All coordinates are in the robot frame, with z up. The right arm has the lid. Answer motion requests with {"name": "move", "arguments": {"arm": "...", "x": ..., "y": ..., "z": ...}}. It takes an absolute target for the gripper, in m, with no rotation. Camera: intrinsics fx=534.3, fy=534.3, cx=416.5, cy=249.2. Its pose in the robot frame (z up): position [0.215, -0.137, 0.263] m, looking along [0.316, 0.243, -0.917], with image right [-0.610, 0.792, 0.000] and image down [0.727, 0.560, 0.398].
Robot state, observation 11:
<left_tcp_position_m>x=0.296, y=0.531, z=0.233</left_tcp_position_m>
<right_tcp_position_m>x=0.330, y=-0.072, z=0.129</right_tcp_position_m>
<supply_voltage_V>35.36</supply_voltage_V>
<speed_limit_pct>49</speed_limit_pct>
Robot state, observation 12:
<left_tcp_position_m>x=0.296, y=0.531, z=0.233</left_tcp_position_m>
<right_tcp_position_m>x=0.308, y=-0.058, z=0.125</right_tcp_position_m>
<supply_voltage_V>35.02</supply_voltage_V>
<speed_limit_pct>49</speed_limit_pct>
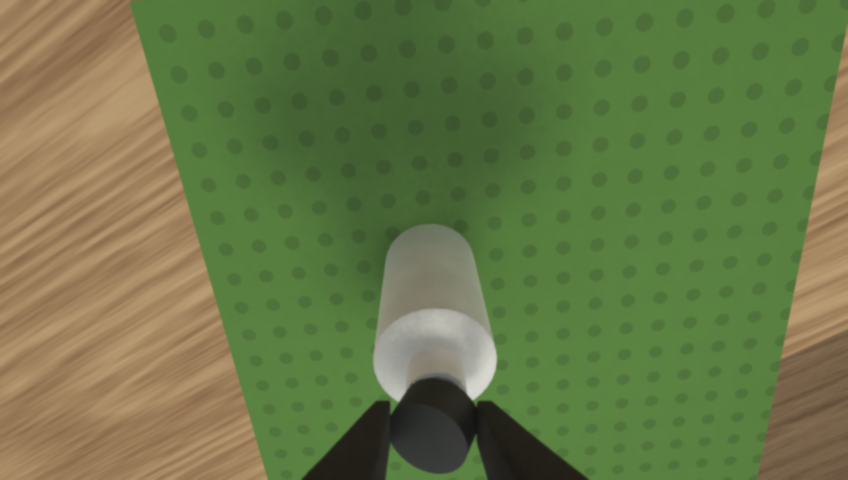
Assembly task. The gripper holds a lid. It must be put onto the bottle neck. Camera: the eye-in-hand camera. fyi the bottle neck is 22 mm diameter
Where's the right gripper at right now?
x=0.308, y=-0.058, z=0.125
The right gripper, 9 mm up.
{"name": "move", "arguments": {"arm": "right", "x": 0.308, "y": -0.058, "z": 0.134}}
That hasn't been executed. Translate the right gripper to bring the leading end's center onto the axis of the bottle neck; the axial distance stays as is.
{"name": "move", "arguments": {"arm": "right", "x": 0.310, "y": -0.058, "z": 0.125}}
